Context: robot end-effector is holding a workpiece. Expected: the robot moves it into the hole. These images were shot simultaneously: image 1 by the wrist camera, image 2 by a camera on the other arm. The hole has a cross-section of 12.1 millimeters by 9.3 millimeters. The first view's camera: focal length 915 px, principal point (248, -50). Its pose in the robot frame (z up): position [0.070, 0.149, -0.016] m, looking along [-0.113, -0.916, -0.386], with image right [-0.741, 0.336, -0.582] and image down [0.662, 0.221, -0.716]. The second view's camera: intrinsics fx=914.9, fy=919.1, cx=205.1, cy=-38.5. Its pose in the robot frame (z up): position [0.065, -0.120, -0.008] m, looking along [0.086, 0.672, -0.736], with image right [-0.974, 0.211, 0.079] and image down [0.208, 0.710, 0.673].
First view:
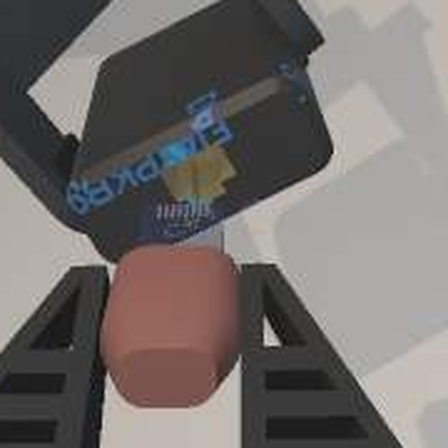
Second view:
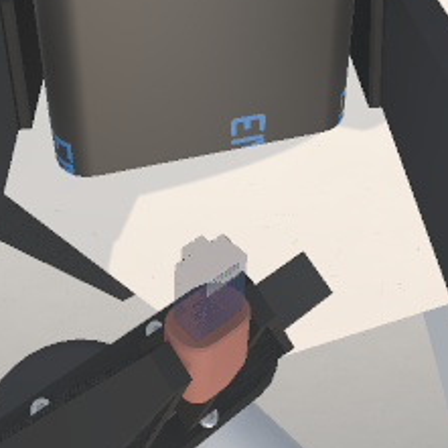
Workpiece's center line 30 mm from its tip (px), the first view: (168, 355)
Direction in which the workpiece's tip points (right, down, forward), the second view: [0.04, -0.86, -0.51]
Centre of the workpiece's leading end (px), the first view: (184, 223)
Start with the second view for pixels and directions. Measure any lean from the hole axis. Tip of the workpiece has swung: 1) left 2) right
2
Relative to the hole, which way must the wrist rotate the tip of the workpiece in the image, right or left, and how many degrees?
Left, 3 degrees
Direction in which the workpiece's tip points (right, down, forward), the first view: [0.00, -0.24, 0.97]
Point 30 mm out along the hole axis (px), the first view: (200, 267)
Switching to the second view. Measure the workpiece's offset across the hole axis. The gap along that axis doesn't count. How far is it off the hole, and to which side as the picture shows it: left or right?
2.0 mm to the right
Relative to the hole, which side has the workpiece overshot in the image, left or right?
Right
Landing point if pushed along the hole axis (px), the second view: (210, 149)
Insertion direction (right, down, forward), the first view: [-0.07, -0.23, 0.97]
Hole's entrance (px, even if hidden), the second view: (198, 124)
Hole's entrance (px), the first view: (197, 173)
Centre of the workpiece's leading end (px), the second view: (211, 259)
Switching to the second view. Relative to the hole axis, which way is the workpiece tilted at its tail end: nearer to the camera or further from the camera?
Nearer
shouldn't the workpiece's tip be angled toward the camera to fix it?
yes
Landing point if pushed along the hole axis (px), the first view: (184, 144)
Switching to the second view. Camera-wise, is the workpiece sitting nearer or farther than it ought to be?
nearer
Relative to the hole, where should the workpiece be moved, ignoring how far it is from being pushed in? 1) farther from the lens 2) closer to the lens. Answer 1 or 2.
1
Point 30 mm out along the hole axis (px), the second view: (200, 244)
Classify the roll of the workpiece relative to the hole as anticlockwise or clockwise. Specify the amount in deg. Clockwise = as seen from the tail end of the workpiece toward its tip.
Clockwise, 26°
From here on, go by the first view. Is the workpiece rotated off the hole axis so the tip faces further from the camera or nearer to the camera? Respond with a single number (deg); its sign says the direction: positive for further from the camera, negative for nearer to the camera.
0
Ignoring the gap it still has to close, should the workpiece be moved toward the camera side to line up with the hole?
No
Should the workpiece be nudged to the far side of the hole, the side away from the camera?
Yes
